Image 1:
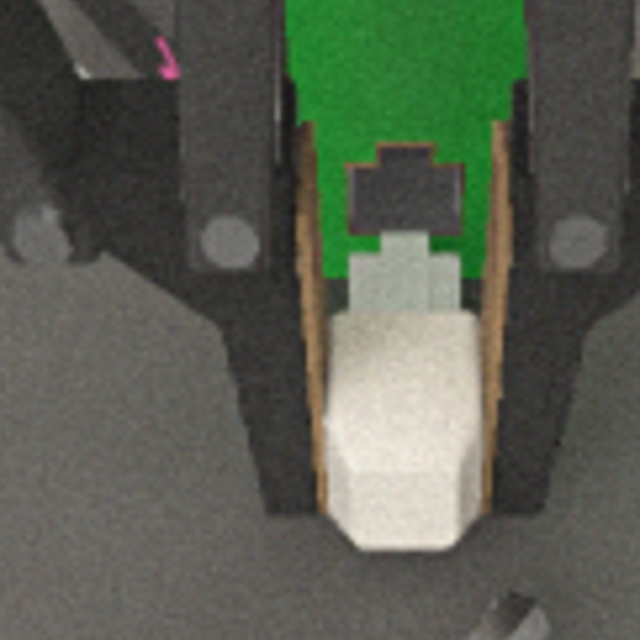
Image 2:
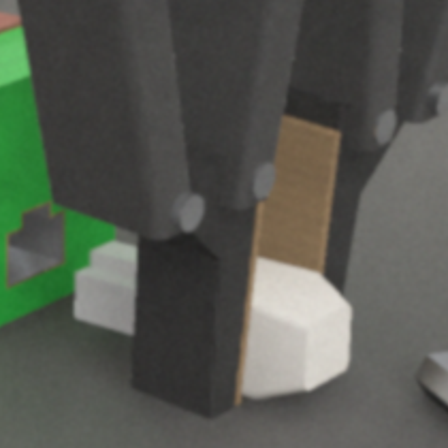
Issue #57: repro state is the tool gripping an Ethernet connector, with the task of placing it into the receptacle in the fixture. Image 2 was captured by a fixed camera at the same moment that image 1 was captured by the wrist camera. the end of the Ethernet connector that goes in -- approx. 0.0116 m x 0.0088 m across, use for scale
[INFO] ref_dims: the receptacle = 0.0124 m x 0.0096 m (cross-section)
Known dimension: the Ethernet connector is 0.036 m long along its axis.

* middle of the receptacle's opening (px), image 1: (405,200)
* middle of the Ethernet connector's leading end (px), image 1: (404,281)
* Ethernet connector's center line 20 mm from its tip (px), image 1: (404,401)
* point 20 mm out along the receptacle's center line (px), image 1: (405,311)
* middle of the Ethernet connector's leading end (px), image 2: (100,283)
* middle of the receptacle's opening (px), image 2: (35,248)
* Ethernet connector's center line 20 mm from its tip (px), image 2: (222,317)
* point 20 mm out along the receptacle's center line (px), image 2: (153,281)
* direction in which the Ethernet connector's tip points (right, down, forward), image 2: [-0.70, -0.21, 0.68]
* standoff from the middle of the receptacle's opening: 11.2 mm
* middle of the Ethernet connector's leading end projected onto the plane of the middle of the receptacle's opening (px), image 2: (35,264)
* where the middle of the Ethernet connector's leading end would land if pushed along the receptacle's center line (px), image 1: (404,221)

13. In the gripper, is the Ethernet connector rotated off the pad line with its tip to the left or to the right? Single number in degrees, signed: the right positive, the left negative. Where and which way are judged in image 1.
0

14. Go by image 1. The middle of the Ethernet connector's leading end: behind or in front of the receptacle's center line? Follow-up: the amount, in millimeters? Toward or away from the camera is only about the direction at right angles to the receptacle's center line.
2.4 mm behind

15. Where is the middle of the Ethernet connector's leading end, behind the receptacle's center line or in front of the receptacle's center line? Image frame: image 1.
behind

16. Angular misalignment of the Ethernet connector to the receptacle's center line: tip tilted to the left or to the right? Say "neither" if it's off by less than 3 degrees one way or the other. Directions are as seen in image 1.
neither

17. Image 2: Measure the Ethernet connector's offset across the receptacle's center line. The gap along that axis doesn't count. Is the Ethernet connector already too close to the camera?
No
